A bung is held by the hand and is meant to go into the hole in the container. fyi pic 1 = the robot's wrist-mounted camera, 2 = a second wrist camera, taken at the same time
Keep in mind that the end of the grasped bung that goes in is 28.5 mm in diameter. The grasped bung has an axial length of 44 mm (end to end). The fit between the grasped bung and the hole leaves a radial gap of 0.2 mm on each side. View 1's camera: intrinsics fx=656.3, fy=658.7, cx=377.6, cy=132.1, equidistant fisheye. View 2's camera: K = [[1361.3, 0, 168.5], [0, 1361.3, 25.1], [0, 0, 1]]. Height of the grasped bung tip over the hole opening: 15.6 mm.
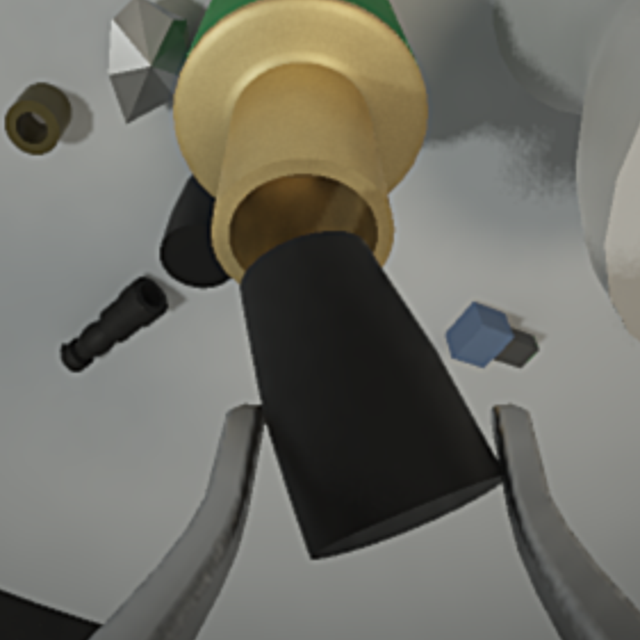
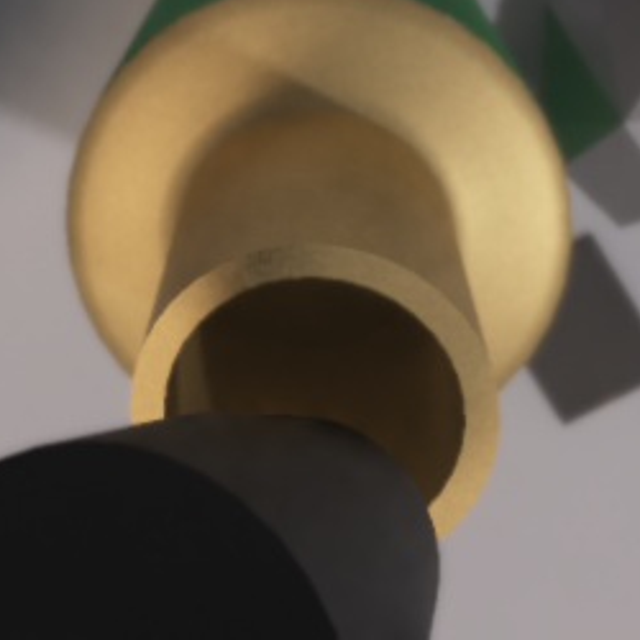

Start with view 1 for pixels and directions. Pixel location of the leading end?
[305, 272]
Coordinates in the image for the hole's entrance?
[303, 238]
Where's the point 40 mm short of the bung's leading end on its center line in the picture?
[398, 494]
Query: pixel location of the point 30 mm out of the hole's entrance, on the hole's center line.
[307, 353]
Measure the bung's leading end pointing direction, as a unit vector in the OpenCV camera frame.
[-0.38, -0.70, 0.60]
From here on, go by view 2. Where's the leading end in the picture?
[305, 554]
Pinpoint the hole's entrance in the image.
[312, 417]
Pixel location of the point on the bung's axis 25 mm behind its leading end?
[209, 630]
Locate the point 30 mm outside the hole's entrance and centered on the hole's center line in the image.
[311, 617]
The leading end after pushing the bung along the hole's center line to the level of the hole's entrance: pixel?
[306, 458]
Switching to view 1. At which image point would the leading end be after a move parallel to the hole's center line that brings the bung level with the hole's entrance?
[303, 219]
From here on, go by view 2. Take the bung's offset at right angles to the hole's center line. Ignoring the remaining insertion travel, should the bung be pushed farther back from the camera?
No.
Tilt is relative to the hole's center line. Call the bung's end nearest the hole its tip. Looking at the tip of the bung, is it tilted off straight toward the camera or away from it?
Away
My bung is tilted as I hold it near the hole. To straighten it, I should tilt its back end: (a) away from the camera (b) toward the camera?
a
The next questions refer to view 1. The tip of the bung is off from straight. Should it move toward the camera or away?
away
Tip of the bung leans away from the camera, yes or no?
No
